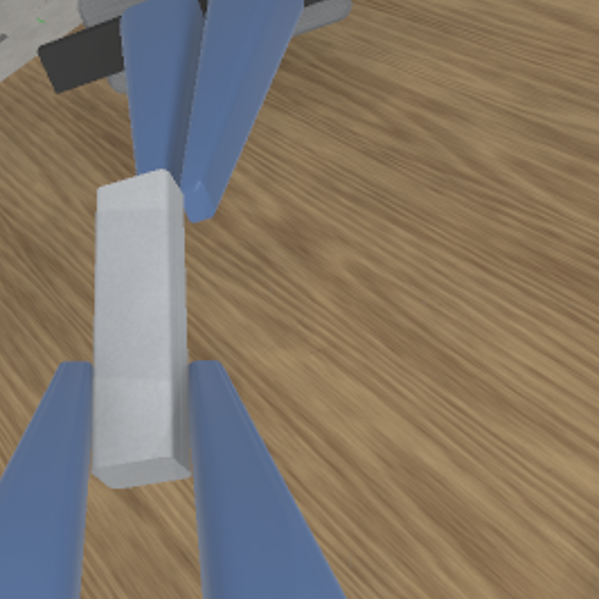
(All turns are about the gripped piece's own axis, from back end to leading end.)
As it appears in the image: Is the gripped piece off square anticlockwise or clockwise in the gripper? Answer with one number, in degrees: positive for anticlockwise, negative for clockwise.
24

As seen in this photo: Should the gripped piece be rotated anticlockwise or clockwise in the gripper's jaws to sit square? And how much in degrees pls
clockwise, 24°

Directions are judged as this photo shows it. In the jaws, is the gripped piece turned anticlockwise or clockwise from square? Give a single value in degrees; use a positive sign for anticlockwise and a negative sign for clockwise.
24
